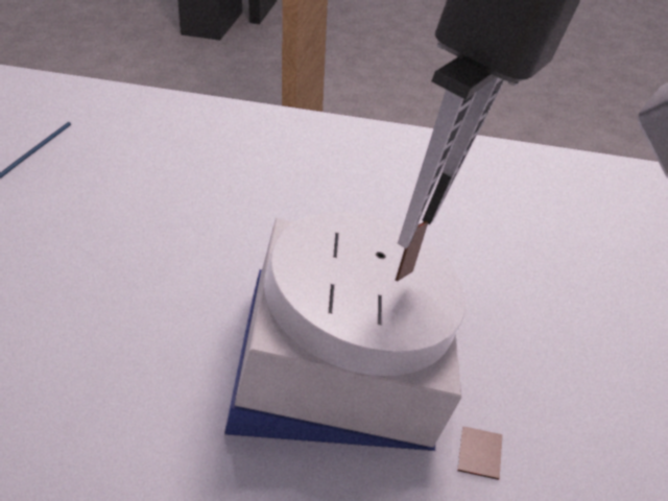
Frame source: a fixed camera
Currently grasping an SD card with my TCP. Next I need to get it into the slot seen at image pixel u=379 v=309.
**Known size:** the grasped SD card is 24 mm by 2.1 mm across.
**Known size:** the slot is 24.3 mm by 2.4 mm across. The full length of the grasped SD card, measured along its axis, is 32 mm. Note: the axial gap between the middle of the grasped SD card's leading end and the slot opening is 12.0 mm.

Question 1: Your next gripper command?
Tilt the SD card's back end 5.5° to the right and 17.9° nearer to the camera, pivoting on its leading end. Twist it 29.1° anticlockwise, as seen from its back end. Shift the SD card 5.3 mm to the left and 21.0 mm nearer to the camera. Then push it straight in.
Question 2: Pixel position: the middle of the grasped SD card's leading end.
[404, 276]
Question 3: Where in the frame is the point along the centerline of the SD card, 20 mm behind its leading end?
[413, 244]
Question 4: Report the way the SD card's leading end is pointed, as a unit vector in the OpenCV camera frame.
[-0.24, 0.91, 0.35]
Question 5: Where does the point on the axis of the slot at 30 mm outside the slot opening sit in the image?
[396, 270]
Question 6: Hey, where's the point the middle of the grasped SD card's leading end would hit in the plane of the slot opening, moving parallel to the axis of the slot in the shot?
[397, 291]
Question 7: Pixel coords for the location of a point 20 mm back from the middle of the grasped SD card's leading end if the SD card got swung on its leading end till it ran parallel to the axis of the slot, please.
[415, 250]
